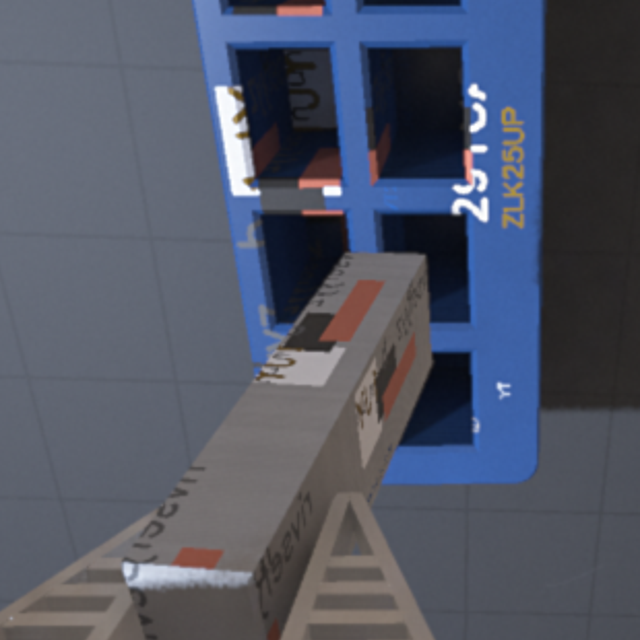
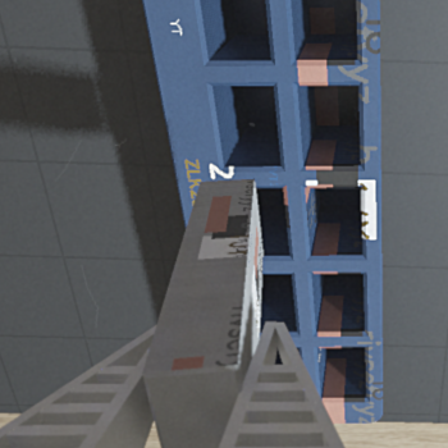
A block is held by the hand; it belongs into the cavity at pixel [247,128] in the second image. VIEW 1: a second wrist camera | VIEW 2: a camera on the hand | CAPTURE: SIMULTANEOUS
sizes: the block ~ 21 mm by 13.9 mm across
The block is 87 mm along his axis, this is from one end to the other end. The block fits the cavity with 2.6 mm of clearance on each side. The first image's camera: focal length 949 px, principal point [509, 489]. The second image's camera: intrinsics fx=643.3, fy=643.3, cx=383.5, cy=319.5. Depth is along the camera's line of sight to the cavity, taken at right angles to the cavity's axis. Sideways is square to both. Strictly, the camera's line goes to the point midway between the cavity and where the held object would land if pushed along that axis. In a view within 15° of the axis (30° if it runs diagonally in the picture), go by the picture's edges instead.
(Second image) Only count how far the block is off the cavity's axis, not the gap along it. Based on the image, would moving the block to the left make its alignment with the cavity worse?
No
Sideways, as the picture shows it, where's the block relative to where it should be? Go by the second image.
Too far right
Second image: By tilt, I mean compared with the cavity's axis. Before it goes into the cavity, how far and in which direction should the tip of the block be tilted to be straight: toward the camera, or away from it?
6° toward the camera
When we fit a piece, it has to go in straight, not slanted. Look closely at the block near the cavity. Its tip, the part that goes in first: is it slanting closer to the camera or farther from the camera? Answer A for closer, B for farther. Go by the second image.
B
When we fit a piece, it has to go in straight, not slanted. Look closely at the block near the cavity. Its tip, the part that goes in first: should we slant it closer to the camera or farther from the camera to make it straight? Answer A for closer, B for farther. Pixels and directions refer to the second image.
A
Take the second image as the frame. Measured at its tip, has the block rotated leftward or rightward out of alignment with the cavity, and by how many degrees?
Leftward, 6°
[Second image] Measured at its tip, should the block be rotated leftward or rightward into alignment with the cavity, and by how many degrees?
Rightward, 6°
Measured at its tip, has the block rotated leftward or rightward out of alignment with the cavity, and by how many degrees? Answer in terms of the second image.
Leftward, 6°
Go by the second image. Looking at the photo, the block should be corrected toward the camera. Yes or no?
Yes
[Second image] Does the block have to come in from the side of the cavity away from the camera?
Yes
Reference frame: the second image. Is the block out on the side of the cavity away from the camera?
Yes
